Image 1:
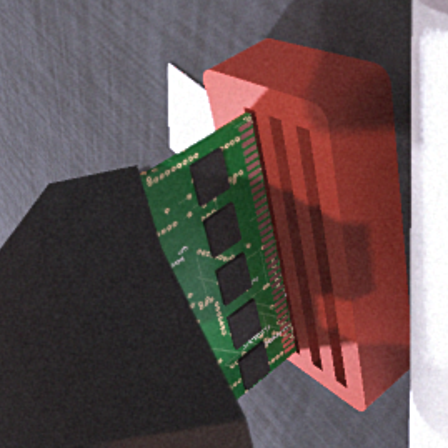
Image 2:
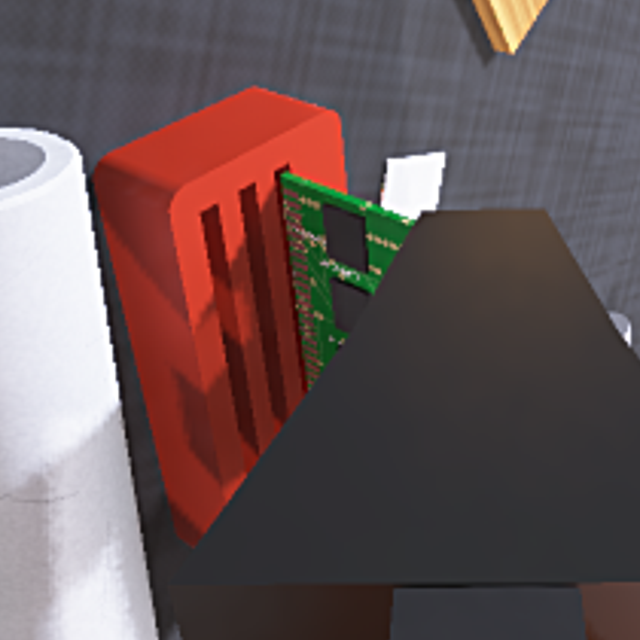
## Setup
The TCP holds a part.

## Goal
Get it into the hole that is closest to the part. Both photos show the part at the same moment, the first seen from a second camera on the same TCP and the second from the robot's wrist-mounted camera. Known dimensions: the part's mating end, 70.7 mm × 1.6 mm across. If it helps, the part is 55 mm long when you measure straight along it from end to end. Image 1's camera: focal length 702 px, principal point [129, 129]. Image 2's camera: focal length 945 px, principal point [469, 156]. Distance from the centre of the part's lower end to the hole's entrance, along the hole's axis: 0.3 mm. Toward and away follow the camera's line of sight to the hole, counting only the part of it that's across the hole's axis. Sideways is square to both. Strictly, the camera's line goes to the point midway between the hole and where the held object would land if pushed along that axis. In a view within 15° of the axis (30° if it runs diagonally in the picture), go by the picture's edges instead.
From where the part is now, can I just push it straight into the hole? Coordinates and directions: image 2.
Yes. It's lined up and straight, so push it straight in.
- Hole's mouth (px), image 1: [274, 242]
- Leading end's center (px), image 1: [273, 242]
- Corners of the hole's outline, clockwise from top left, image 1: [243, 106], [255, 110], [300, 355], [290, 348]
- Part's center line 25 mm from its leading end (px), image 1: [193, 300]
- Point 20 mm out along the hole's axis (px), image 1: [210, 287]
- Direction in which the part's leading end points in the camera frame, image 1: [0.80, -0.45, 0.41]
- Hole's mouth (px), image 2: [304, 343]
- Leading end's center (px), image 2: [305, 345]
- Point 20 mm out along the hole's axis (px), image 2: [390, 386]
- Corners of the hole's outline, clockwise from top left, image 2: [273, 171], [289, 162], [328, 483], [316, 494]
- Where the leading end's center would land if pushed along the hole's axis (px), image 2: [303, 345]
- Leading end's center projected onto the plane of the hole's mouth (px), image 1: [274, 241]
